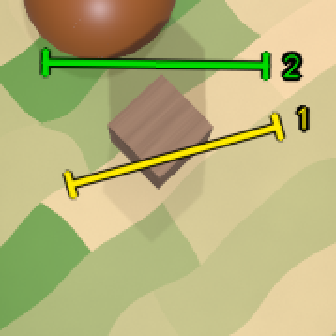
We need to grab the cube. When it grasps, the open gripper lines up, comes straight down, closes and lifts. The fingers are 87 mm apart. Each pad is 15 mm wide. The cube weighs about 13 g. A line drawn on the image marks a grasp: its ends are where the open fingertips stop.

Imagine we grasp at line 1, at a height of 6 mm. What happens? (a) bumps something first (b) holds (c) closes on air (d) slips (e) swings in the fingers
b
